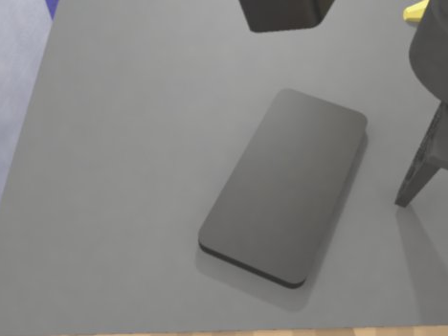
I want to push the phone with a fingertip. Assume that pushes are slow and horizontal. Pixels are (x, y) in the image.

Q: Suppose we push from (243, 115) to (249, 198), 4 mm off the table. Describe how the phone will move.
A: It slides, and turns counterclockwise by about 10° (seen from above).
